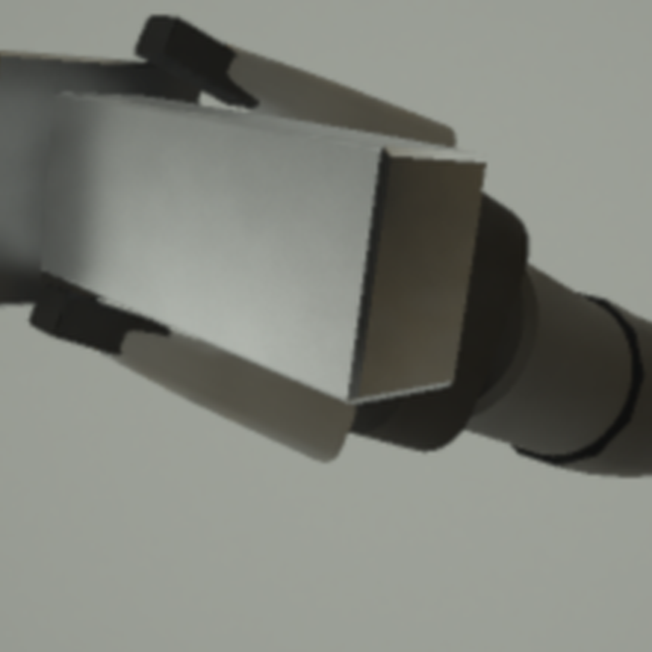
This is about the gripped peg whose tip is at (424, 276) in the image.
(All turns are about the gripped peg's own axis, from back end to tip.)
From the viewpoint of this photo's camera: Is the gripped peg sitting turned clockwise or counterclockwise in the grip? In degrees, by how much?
19° counterclockwise
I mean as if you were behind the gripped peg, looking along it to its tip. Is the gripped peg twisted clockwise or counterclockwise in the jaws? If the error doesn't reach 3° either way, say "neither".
clockwise
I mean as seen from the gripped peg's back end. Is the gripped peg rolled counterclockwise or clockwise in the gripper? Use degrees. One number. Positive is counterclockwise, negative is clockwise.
-19
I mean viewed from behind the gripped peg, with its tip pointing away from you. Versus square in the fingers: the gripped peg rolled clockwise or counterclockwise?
clockwise
